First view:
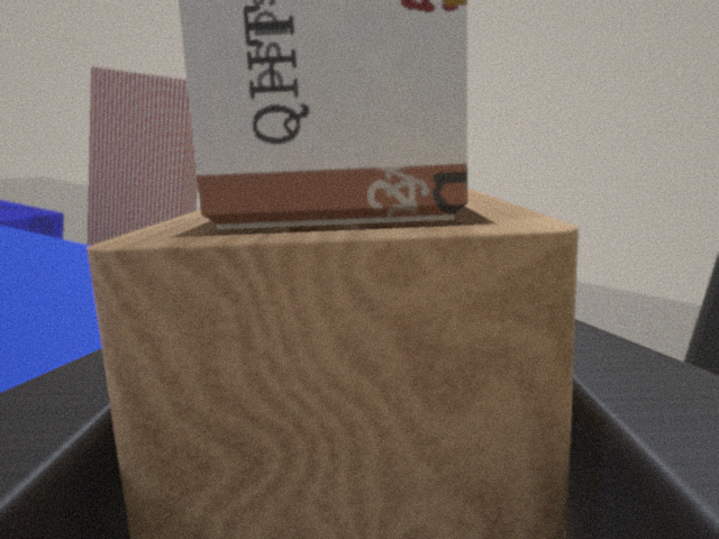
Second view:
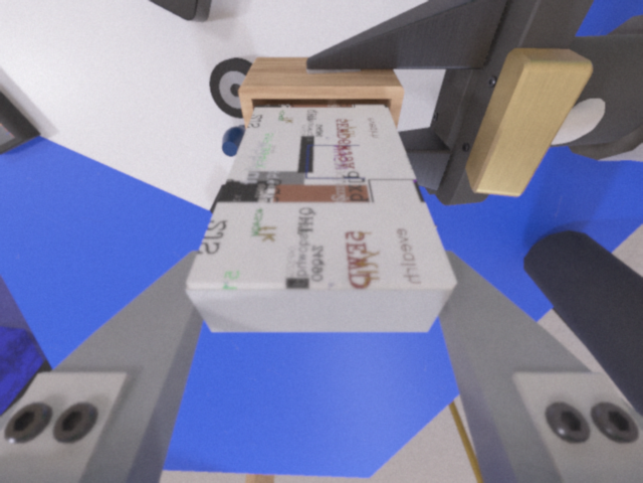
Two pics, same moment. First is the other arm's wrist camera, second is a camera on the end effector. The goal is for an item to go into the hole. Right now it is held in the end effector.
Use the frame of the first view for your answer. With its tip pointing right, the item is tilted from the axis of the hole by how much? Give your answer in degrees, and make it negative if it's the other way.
0

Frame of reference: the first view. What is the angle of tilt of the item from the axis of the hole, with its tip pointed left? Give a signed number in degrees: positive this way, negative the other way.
0

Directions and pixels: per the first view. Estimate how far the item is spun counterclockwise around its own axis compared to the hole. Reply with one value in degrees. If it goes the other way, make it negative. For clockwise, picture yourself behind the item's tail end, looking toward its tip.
0

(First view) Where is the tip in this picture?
[348, 197]

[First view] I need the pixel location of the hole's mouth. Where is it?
[348, 198]

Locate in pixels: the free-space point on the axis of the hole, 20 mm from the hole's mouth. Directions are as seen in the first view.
[340, 47]

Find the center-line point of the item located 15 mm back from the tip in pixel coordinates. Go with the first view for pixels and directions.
[342, 85]

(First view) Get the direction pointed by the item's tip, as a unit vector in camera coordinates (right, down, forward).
[0.04, 0.98, 0.21]

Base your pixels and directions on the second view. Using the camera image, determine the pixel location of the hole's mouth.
[321, 127]

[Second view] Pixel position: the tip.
[321, 127]

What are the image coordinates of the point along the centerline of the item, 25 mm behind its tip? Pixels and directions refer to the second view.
[321, 153]

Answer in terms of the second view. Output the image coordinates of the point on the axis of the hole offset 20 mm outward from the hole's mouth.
[321, 147]

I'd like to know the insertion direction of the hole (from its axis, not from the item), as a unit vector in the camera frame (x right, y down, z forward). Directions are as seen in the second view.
[0.00, -0.73, 0.68]

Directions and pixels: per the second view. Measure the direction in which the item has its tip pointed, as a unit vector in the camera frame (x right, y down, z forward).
[0.00, -0.73, 0.68]

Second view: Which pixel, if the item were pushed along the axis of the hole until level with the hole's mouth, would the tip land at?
[321, 127]

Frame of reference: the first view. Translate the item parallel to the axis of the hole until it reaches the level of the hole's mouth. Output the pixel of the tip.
[348, 198]

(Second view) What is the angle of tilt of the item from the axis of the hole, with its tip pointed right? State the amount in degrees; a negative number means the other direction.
0
